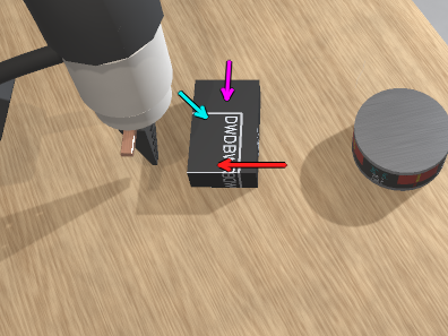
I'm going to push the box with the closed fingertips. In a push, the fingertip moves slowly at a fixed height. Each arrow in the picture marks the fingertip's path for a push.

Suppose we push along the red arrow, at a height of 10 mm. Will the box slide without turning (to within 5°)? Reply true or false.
false

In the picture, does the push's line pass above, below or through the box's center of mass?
Below it

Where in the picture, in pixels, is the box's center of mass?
(225, 132)

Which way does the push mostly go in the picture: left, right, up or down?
left

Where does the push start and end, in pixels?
From (284, 165) to (220, 165)
